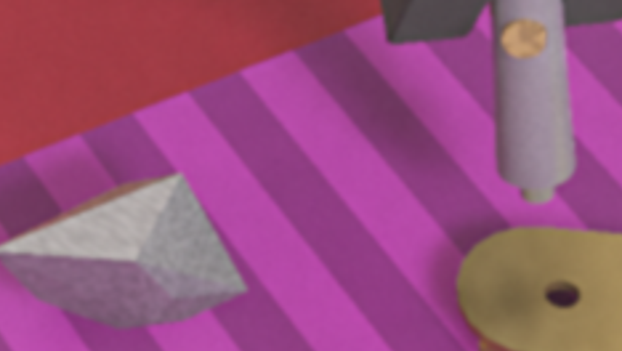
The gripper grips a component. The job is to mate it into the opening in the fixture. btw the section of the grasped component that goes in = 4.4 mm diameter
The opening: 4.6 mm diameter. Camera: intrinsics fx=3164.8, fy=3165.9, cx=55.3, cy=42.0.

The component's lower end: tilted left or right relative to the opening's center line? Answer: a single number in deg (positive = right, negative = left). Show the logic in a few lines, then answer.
Lower end at (537,193)
20 mm back along its center line: (529,65)
If it were straight, that would be at (551,80)
The difference has a component of 24.2 px left
At about 8.34 px/mm, that's 24.2 / 8.34 = 2.9 mm
Its top leans asin(2.9 / 20) = 8° that way, so its lower end points right
Answer: 8
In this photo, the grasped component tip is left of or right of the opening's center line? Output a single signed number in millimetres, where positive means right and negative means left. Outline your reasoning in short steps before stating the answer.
Lower end at (537,193), opening at (562,294)
Gap along the axis ≈ 9.5 mm
Pushed straight in, it lands at (530,243)
Its miss has a component of 38.3 px left
Scale that way ≈ 8.01 px/mm
Offset = 38.3 / 8.01 = 4.8 mm
Answer: -4.8
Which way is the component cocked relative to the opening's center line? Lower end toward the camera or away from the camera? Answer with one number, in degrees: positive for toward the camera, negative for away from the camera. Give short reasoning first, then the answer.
Lower end at (537,193)
20 mm back along its center line: (529,65)
If it were straight, that would be at (551,80)
The difference has a component of 13.8 px away from the camera
At about 5.79 px/mm, that's 13.8 / 5.79 = 2.4 mm
Its top leans asin(2.4 / 20) = 7° that way, so its lower end points toward the camera
Answer: 7
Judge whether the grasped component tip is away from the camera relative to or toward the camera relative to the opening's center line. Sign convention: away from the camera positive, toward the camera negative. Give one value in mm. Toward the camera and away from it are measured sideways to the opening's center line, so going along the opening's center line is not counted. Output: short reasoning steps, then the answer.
Lower end at (537,193), opening at (562,294)
Gap along the axis ≈ 9.5 mm
Pushed straight in, it lands at (530,243)
Its miss has a component of 45.5 px away from the camera
Scale that way ≈ 5.89 px/mm
Offset = 45.5 / 5.89 = 7.7 mm
Answer: 7.7
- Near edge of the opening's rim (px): (560,308)
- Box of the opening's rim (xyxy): [544, 280, 581, 308]
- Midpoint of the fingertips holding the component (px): (524,5)
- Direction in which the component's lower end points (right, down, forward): [0.14, 0.80, 0.58]
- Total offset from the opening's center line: 9.1 mm
